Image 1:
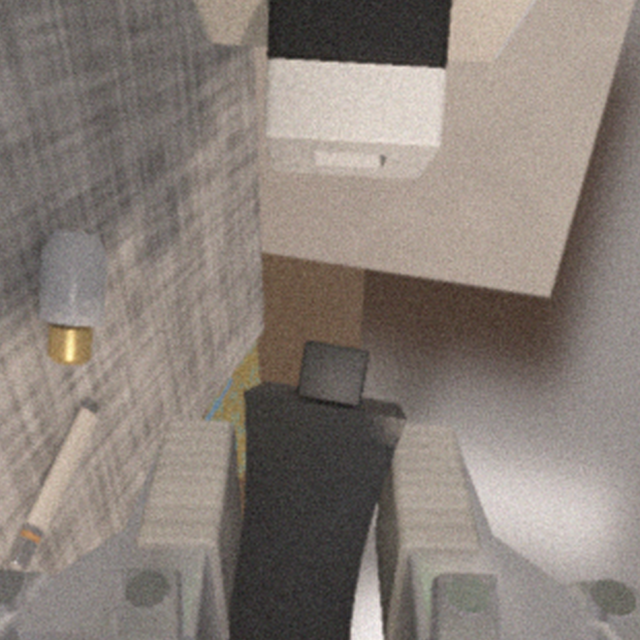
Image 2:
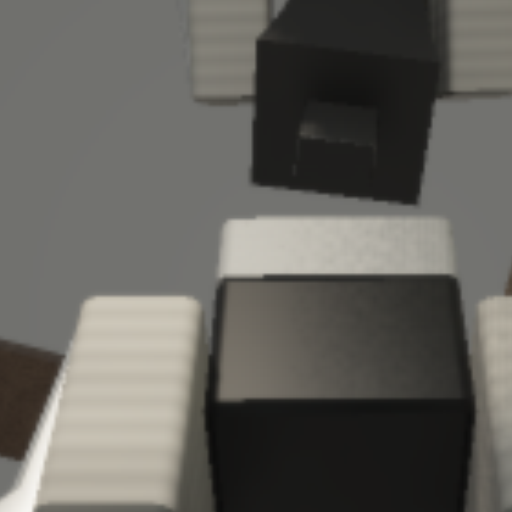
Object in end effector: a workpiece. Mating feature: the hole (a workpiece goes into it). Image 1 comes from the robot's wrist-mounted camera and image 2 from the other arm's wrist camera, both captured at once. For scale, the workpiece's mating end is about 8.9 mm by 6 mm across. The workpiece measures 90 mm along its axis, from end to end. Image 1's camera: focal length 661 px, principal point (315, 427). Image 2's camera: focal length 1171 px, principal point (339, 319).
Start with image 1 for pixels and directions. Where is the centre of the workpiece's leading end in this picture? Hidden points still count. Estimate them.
(338, 345)
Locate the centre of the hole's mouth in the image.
(348, 160)
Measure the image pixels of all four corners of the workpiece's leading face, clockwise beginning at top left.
(306, 340), (310, 340), (368, 350), (368, 350)
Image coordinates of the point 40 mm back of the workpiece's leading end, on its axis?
(292, 614)
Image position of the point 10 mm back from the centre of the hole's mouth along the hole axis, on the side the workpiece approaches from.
(344, 238)
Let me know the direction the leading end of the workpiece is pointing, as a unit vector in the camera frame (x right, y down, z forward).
[0.16, -0.98, -0.15]
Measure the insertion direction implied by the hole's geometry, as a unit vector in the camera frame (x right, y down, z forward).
[0.05, -0.99, -0.15]
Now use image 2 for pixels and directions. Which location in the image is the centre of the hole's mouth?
(337, 290)
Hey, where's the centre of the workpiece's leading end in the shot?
(334, 162)
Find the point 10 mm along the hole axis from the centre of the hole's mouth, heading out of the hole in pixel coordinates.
(336, 227)
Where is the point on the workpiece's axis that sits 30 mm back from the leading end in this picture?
(358, 32)
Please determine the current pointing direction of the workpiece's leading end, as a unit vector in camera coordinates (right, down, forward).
[-0.10, 0.67, -0.74]
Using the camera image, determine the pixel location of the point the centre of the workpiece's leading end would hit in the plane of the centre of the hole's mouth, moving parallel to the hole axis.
(336, 304)
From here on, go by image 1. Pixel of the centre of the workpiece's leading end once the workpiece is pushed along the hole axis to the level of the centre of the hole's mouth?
(348, 163)
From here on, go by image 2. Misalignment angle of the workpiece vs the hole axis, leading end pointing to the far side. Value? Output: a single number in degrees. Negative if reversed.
-0.2
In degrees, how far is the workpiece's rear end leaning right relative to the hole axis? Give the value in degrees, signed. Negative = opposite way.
+6.4
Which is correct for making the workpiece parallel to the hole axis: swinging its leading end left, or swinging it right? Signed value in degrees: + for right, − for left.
+6.4
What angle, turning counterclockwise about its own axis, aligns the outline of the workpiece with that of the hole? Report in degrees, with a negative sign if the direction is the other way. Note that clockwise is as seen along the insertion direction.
-4.7
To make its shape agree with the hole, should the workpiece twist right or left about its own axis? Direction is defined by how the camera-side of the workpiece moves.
left
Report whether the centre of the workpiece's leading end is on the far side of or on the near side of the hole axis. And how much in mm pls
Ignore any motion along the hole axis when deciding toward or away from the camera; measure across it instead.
far side, 1.7 mm
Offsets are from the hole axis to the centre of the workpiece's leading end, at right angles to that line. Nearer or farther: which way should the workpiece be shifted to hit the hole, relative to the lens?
Nearer
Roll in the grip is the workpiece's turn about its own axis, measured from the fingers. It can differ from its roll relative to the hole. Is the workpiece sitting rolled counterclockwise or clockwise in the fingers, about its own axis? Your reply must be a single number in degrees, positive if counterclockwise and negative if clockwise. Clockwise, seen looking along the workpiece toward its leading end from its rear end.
+4.8
